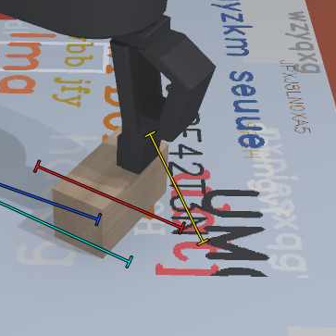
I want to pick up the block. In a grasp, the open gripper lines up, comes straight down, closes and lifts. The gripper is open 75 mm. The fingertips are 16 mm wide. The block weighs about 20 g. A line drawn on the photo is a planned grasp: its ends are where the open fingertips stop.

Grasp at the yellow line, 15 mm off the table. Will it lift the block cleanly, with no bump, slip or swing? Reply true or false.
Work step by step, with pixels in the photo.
Open fingertips: (150, 134) and (202, 242)
Way in: clear.
The fingers overlap it by 12 mm from their tips.
They only catch its edge, so the first finger pushes it aside.
Answer: false
